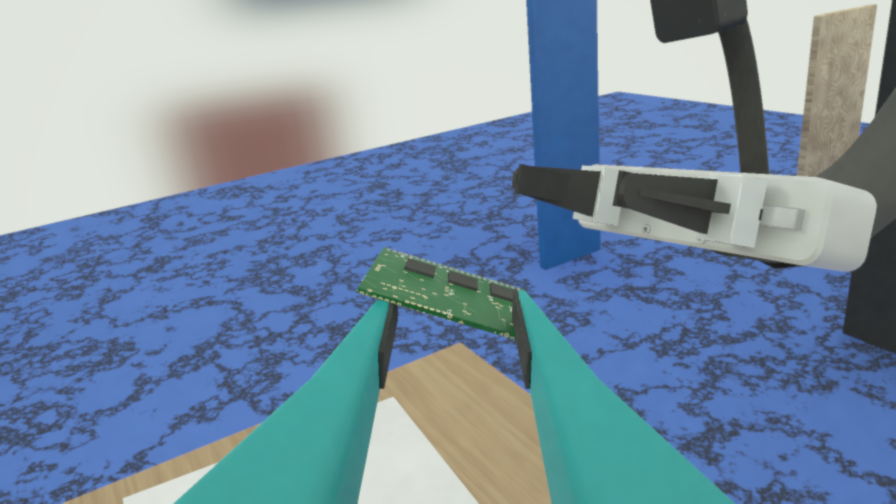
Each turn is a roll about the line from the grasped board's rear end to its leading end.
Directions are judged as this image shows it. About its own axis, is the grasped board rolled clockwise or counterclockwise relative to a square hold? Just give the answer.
Clockwise

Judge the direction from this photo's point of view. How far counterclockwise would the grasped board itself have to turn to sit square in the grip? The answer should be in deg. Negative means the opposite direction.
17
